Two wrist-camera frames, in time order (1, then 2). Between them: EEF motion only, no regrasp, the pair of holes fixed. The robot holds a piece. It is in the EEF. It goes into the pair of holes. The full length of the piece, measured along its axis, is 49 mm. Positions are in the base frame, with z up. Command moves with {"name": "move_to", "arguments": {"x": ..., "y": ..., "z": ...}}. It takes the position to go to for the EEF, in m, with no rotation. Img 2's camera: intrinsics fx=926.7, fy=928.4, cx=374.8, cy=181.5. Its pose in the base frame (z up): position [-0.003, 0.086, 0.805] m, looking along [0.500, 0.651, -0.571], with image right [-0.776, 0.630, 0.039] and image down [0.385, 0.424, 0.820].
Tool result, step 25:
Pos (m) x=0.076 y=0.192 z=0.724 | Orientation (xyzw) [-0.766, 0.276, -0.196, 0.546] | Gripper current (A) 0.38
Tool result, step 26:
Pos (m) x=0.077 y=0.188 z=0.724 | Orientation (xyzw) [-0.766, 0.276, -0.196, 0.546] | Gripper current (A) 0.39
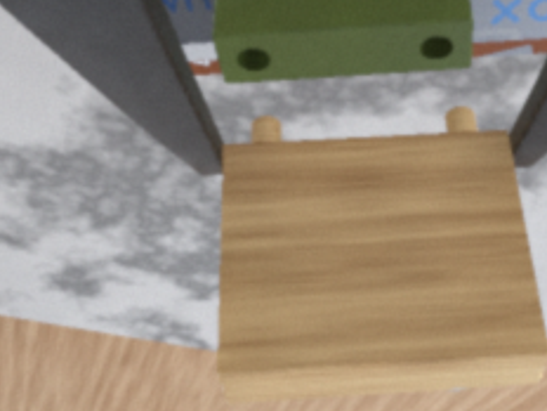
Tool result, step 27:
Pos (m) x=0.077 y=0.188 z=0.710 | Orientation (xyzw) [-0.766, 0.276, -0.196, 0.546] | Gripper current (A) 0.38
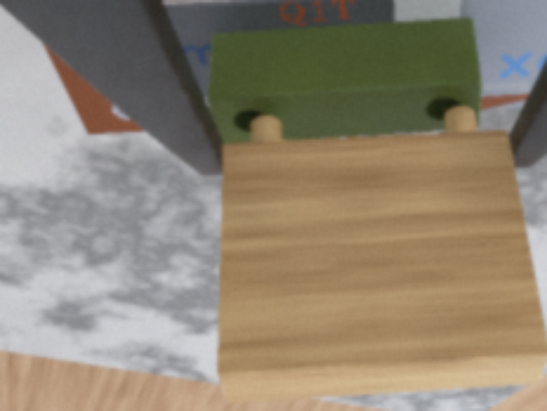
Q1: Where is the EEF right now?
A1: x=0.077 y=0.188 z=0.710
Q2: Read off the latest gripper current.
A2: 0.38 A
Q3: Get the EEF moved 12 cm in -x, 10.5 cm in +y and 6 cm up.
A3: {"name": "move_to", "arguments": {"x": -0.043, "y": 0.293, "z": 0.770}}
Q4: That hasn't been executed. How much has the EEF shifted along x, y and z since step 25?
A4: x=0.001 y=-0.004 z=-0.014
